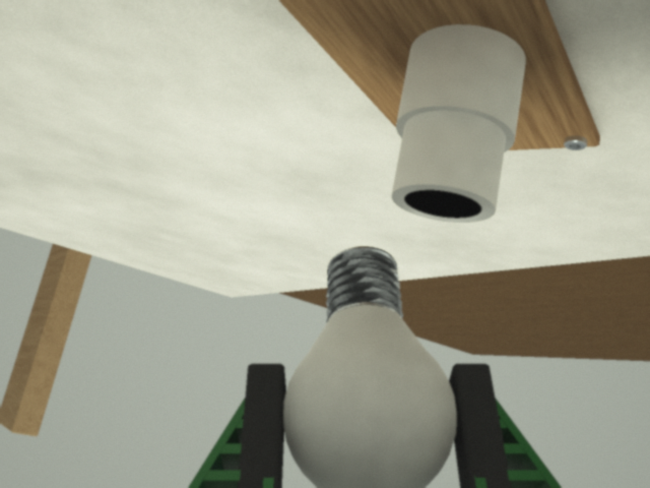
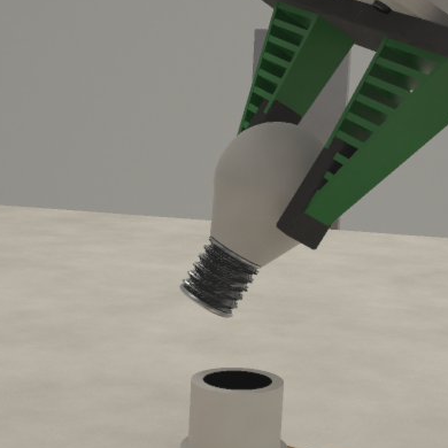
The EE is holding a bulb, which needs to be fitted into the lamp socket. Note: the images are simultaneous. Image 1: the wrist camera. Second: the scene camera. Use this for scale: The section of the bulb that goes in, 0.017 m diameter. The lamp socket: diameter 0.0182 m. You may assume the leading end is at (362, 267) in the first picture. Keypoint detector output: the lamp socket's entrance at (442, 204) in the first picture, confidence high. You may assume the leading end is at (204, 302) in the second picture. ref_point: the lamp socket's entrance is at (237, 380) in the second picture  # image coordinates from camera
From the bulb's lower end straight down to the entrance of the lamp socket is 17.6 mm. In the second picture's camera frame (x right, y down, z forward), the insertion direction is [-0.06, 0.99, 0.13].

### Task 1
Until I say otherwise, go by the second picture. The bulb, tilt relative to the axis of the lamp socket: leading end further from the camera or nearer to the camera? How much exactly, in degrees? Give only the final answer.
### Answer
Nearer, 1°

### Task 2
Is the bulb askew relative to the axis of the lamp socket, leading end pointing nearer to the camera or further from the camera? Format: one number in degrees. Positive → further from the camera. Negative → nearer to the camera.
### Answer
-1

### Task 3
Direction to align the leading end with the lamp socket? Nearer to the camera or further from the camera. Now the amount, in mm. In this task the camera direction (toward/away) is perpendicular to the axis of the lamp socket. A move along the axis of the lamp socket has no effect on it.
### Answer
Nearer, 12.7 mm

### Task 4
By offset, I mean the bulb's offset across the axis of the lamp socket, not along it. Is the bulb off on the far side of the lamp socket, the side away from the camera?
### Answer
Yes

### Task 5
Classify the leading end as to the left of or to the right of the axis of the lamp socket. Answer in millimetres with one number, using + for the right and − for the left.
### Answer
-9.8

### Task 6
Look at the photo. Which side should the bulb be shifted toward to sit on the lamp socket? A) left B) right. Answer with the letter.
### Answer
B

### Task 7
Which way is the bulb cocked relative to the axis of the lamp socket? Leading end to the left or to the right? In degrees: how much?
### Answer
Left, 28°

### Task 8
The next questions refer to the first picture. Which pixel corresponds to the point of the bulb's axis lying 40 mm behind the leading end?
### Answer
(369, 426)

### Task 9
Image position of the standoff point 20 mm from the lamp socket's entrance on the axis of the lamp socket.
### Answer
(428, 287)

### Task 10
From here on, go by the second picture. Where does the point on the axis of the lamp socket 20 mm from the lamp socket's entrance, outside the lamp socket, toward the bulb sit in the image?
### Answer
(241, 305)

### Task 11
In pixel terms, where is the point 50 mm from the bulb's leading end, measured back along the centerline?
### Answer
(301, 145)

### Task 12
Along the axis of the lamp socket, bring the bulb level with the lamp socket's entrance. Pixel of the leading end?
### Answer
(201, 365)

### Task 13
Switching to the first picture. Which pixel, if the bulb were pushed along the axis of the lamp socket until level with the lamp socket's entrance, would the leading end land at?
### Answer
(375, 197)

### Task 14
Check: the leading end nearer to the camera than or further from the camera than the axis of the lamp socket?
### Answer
Further

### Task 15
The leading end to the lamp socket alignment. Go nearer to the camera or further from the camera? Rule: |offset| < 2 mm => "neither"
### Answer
Nearer

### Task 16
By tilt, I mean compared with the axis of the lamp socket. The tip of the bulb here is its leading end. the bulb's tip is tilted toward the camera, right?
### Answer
no

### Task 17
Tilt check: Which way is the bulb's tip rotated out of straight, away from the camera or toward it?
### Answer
The tip is rotated 26° away from the camera.
